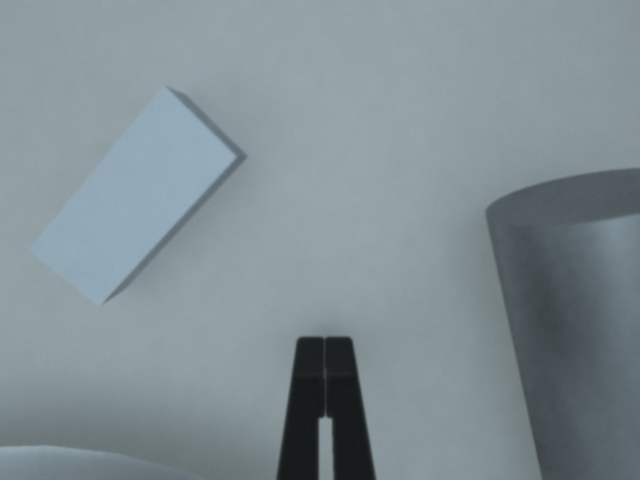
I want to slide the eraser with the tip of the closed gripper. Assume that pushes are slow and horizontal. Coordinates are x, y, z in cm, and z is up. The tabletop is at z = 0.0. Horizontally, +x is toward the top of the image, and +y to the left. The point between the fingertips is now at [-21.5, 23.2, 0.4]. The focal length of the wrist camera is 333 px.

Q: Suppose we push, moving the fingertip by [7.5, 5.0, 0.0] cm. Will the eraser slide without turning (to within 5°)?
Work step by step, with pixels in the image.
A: The push goes from [324, 358] to [136, 106].
In the image, it goes mostly up.
The center of mass is at [141, 201]. Projected to the push's height, it's at [145, 200].
The push's line passes right of the center of mass.
Pushing up, right of the center of mass, turns it counterclockwise.
Answer: No

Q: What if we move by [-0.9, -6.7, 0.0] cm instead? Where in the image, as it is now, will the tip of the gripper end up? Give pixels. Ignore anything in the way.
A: [530, 383]

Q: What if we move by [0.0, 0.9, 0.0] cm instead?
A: [297, 357]
